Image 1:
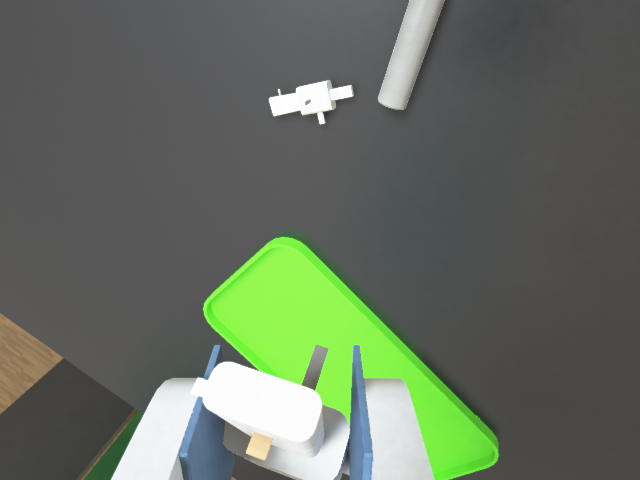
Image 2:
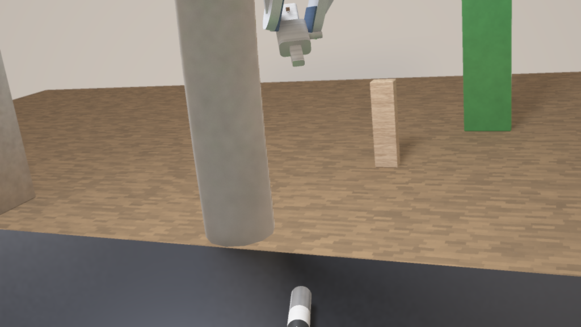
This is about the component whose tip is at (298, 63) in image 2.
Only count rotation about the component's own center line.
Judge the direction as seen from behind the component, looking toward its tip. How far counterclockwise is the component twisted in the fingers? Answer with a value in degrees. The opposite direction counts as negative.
-19

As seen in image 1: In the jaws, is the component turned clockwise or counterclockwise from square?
clockwise
